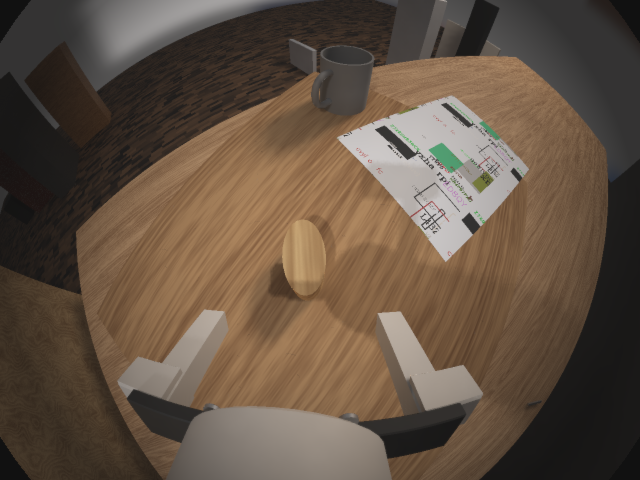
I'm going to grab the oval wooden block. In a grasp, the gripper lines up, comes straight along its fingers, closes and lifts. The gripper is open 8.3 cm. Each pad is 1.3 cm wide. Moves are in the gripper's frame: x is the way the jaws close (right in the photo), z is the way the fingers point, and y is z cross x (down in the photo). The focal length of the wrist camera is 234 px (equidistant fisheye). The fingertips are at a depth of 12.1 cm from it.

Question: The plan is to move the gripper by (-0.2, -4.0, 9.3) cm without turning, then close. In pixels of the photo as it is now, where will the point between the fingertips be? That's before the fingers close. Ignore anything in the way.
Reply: (304, 220)

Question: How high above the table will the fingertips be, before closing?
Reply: 4.4 cm

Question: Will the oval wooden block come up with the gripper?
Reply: No

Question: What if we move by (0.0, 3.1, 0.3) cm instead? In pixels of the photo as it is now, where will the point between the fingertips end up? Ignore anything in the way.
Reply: (302, 359)
